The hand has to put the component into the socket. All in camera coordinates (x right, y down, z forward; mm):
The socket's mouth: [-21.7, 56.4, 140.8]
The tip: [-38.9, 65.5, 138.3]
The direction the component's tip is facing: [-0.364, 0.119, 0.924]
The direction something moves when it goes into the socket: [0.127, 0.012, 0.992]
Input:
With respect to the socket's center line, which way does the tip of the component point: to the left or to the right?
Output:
left
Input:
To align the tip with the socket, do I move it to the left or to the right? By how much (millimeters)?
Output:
right, 16.8 mm
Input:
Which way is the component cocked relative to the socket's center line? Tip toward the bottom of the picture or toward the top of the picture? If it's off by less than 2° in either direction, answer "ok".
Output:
down
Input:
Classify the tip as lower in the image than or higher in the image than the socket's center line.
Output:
lower
